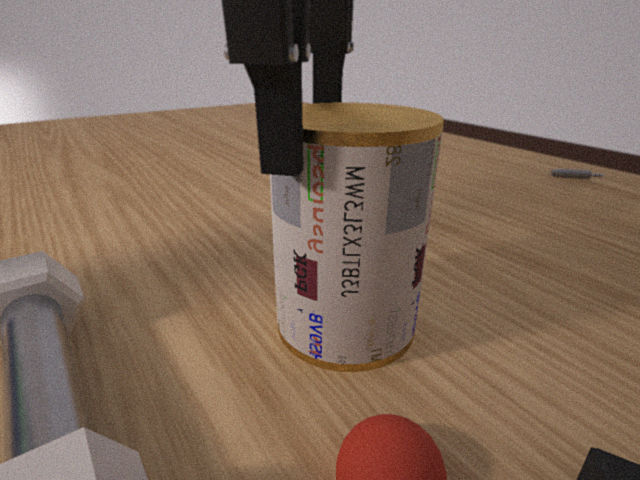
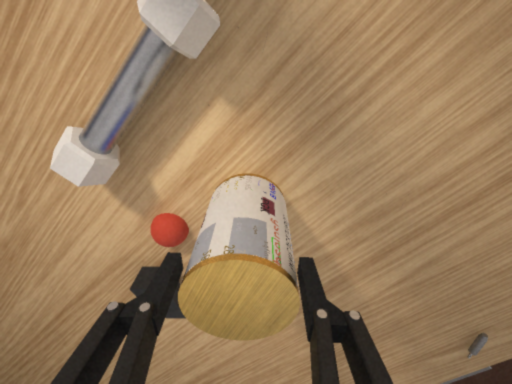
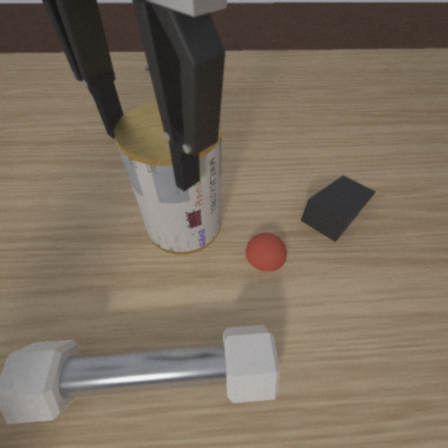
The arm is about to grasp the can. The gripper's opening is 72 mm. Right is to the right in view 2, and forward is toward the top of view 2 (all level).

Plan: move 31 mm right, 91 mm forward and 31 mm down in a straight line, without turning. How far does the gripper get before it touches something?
All the way
